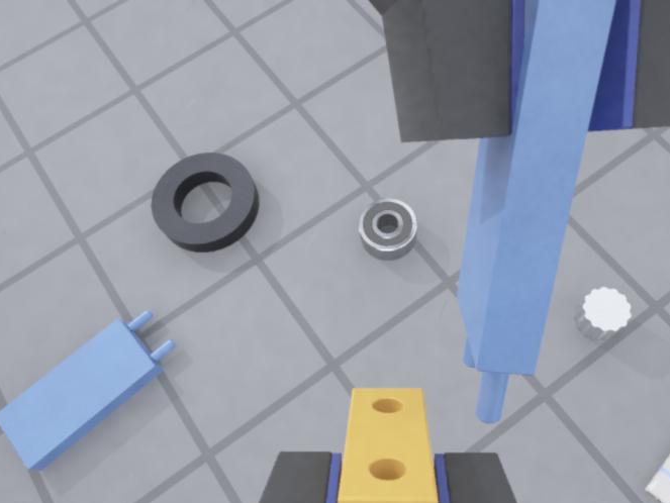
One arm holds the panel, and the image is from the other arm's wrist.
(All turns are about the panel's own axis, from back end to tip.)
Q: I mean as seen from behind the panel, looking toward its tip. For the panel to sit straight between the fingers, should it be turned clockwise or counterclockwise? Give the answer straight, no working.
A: counterclockwise
